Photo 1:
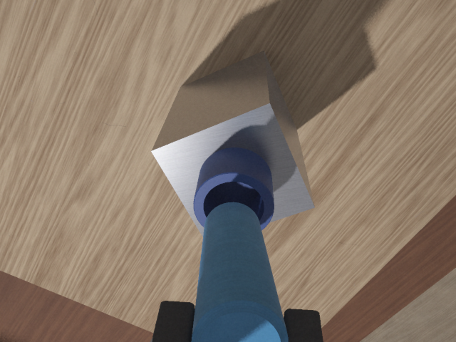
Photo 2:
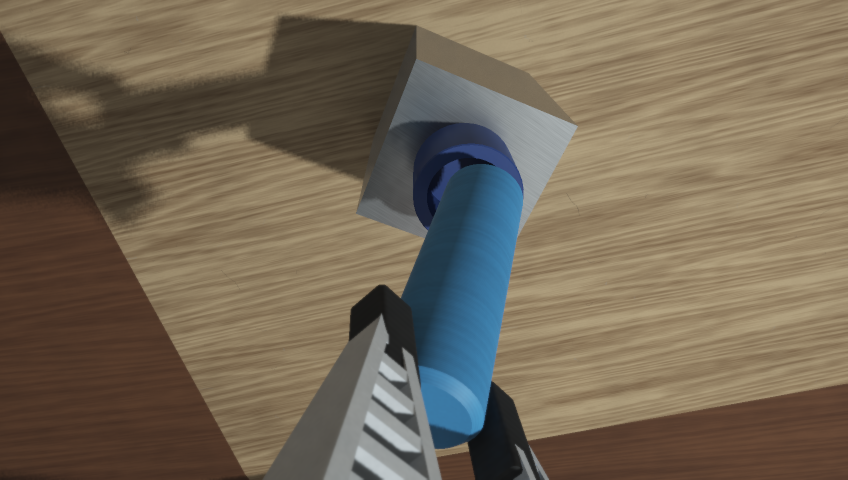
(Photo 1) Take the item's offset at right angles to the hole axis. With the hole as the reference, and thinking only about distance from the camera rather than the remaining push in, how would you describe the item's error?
Further from the camera than the target
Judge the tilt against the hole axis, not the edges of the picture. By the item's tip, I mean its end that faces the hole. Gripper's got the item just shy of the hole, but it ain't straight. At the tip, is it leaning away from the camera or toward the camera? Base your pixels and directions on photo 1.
Away
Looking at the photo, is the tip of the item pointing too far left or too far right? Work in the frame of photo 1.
It's pointing too far left.
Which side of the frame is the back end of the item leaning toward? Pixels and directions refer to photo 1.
Right
